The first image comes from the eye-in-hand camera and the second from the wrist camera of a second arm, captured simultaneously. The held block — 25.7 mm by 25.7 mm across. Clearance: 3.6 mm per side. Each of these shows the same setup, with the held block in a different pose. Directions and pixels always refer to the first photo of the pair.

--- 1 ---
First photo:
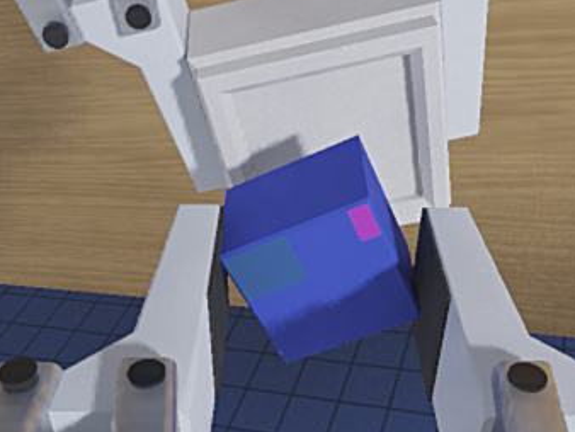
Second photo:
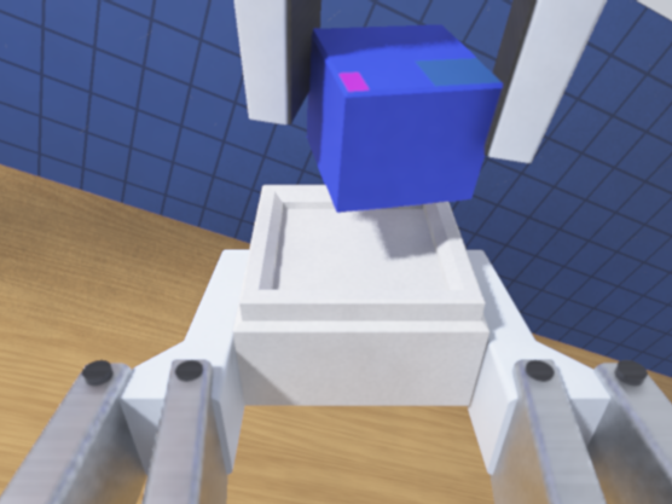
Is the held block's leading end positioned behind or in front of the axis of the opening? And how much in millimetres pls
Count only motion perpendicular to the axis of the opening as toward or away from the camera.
behind, 4.5 mm

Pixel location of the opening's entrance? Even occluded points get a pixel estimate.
x=334, y=154

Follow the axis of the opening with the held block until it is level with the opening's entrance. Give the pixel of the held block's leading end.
x=313, y=178

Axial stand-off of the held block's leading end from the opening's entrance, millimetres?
12.2 mm

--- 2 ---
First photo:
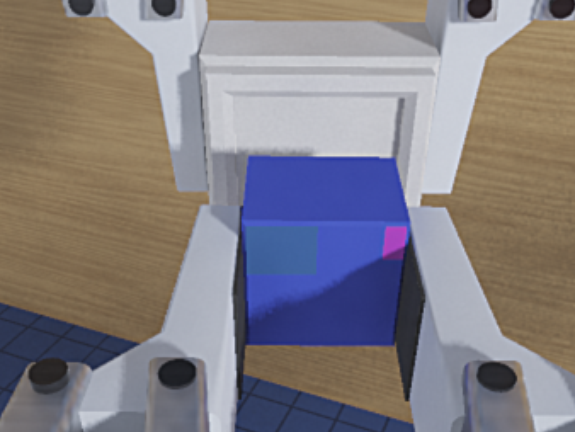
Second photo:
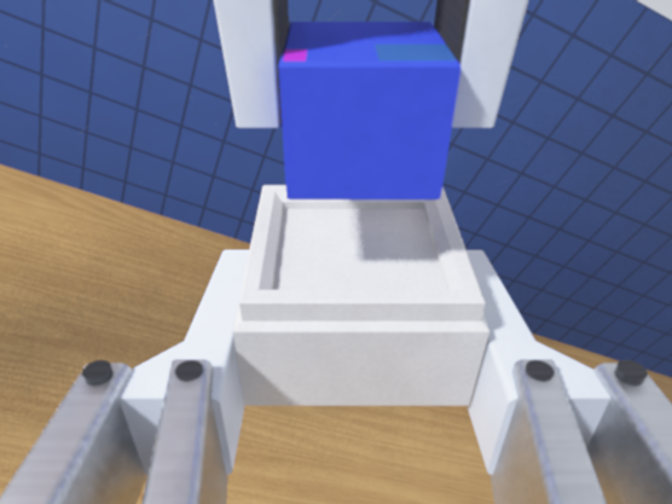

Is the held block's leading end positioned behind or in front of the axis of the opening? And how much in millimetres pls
0.0 mm

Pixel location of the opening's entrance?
x=316, y=177

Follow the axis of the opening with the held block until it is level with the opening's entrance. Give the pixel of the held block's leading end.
x=316, y=177

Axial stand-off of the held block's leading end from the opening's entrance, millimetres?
14.7 mm

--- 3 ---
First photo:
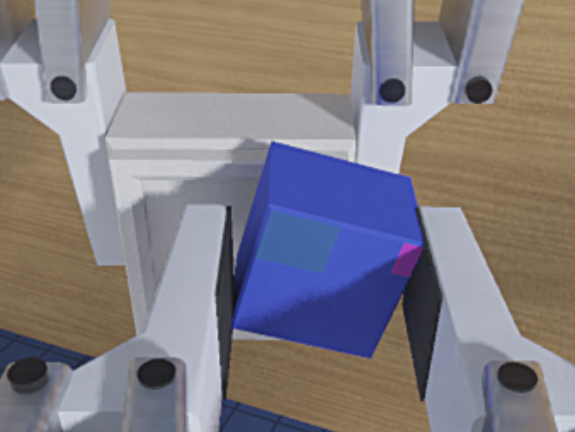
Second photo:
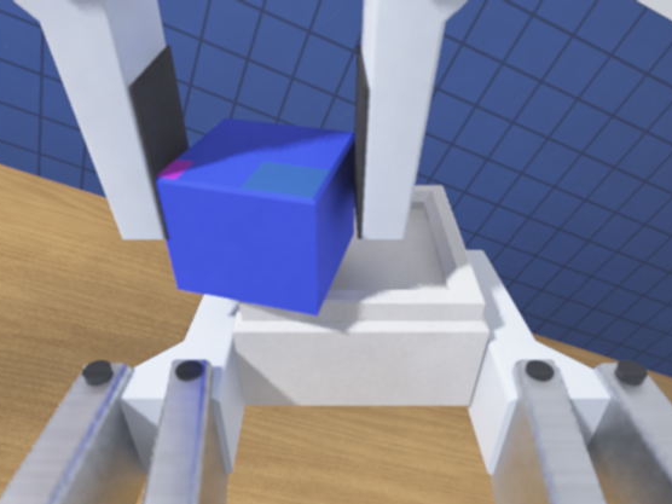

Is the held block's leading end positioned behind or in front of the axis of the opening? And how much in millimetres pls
in front, 10.6 mm

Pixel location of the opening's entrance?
x=233, y=259

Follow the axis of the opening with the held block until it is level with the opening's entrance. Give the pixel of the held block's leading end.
x=319, y=216

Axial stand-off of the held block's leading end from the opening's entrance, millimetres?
0.1 mm

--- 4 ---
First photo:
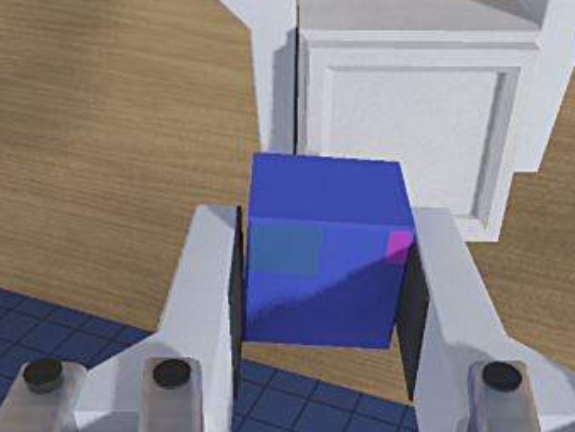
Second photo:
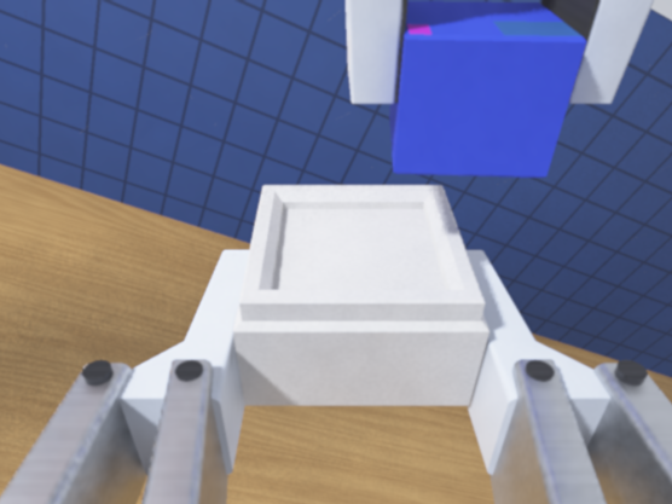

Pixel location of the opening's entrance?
x=411, y=154

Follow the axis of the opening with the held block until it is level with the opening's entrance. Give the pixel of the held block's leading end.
x=316, y=171

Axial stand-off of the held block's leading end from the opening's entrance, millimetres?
17.1 mm
